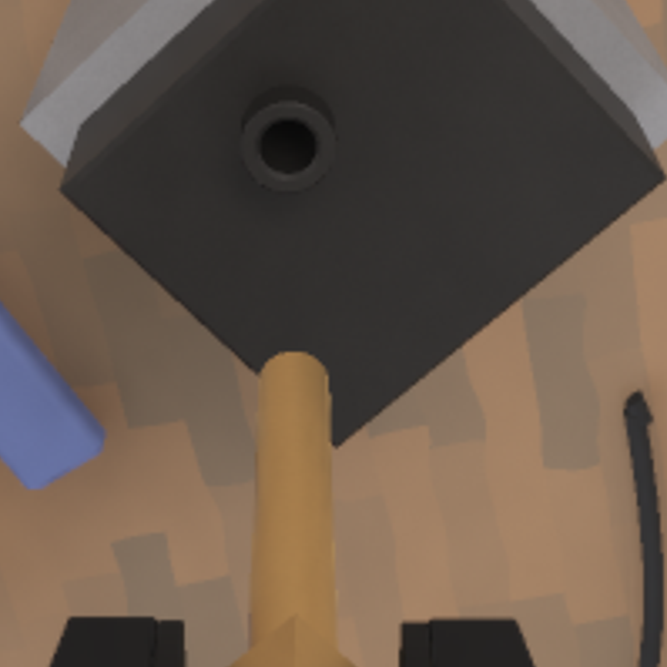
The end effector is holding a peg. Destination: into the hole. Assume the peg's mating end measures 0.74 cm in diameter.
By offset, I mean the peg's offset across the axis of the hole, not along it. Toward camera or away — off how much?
1.1 mm away from the camera.
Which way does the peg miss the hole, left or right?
right
